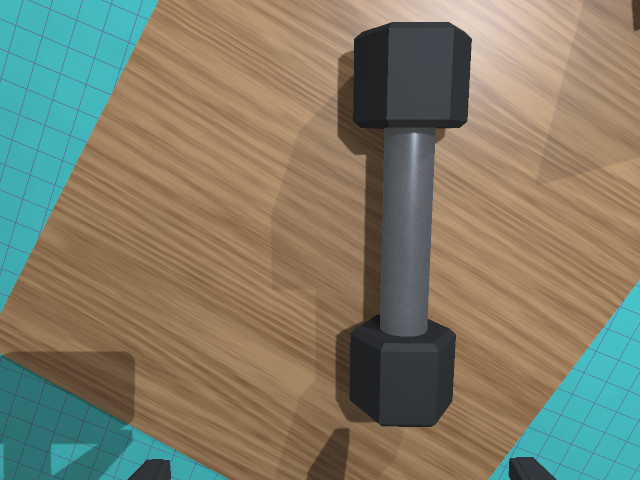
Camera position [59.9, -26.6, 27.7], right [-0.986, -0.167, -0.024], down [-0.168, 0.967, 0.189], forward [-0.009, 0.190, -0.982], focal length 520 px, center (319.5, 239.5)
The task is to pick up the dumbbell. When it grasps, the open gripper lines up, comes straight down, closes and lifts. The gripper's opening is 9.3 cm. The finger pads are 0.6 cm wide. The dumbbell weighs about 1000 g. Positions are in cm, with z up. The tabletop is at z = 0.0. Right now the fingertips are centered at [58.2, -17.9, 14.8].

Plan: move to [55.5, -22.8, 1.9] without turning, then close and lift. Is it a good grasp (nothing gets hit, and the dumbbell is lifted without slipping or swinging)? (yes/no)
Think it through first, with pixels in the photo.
Open fingertips: [312, 231] and [498, 228]
Their height above the table: 1.9 cm
Way in: clear.
The fingers overlap it by 1.6 cm from their tips.
Width at the pads: 2.3 cm
Once gripped, the pads press on it head-on.
Weight: about 1000 g
Center of mass: [406, 231], 0.0 cm horizontally from the middle of where it's gripped
The pads can hold that.
Answer: yes

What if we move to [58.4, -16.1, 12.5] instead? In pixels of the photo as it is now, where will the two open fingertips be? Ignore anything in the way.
[181, 471] and [466, 470]

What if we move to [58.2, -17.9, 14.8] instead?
[170, 468] and [507, 466]
